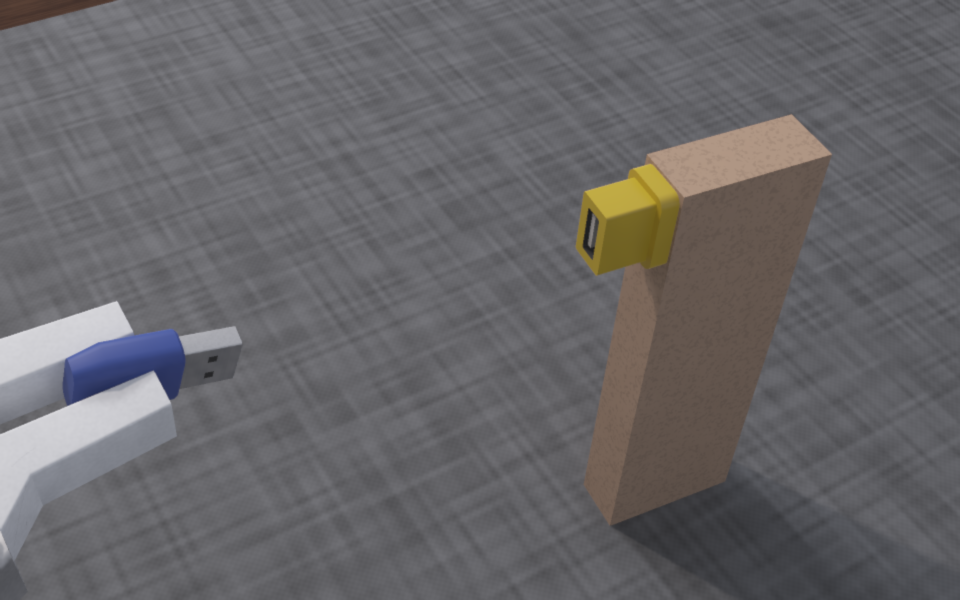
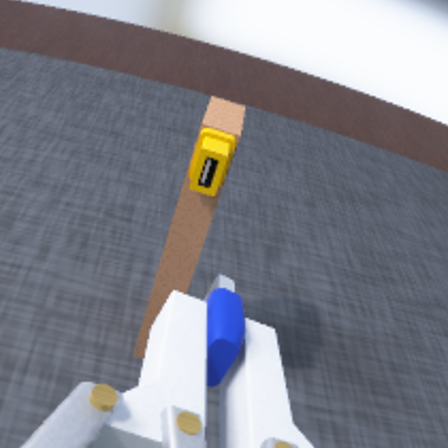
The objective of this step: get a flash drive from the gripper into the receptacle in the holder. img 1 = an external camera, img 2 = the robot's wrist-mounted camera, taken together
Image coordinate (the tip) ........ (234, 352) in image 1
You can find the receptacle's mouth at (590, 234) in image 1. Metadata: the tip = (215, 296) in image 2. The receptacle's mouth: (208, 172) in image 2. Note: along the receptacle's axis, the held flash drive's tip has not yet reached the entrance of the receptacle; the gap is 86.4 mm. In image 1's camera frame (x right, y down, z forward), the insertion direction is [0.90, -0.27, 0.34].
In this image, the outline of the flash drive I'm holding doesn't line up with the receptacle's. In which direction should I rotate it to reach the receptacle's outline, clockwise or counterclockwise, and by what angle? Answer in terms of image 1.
Counterclockwise, 10°.
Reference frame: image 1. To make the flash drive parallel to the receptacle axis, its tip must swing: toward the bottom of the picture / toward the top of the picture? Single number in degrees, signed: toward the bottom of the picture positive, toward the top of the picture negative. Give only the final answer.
-5
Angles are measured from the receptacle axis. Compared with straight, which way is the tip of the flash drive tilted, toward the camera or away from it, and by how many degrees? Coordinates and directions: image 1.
Away from the camera, 10°
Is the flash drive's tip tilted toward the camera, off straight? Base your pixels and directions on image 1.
No.
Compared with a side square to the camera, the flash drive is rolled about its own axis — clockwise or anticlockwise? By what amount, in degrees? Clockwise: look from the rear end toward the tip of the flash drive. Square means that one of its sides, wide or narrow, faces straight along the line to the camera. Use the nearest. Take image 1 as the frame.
anticlockwise, 32°
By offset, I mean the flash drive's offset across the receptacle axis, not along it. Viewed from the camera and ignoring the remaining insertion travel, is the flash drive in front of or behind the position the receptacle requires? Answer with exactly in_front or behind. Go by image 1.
in_front
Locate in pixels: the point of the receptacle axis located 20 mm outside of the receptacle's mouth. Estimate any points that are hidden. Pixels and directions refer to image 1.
(512, 257)
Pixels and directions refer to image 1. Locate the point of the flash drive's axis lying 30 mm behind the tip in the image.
(80, 382)
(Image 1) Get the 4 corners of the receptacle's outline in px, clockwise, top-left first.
(588, 206), (599, 220), (592, 261), (582, 247)
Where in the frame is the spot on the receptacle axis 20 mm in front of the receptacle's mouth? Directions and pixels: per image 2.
(202, 195)
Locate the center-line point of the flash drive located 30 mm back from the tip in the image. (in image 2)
(216, 357)
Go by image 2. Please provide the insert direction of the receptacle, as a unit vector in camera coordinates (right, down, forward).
[0.10, -0.60, 0.79]
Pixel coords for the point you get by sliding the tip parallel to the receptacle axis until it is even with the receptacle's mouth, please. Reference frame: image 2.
(236, 164)
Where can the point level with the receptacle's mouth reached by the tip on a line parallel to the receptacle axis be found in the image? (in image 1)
(614, 238)
